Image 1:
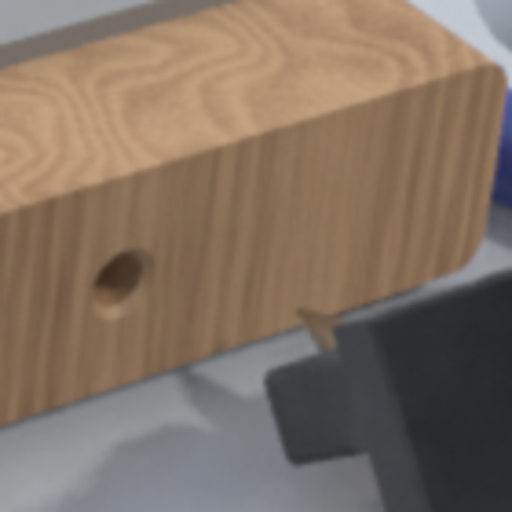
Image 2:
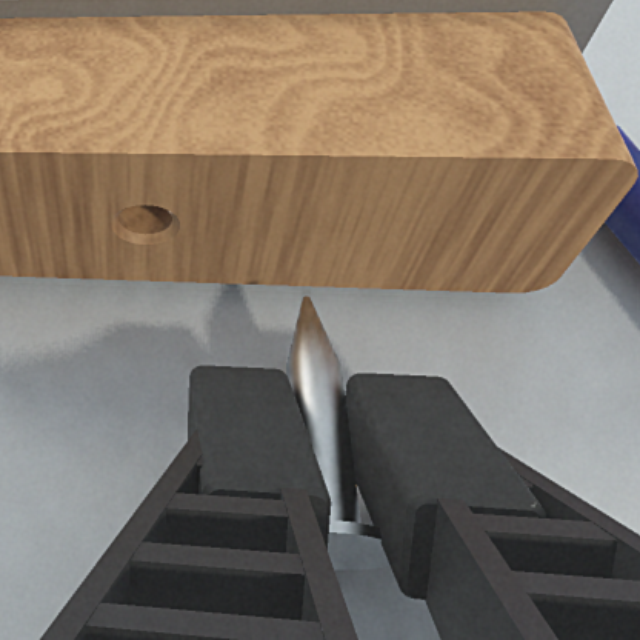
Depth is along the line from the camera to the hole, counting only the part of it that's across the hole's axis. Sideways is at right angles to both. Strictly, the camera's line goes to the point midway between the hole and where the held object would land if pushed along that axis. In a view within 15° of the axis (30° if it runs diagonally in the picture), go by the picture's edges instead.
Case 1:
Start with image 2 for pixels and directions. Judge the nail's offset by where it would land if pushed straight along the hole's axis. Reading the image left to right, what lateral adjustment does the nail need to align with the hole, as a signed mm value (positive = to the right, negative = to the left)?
-17.5 mm
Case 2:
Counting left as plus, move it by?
17.5 mm
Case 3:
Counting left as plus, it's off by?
-17.5 mm
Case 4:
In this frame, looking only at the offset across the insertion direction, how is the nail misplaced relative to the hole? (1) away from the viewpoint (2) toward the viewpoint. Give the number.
1
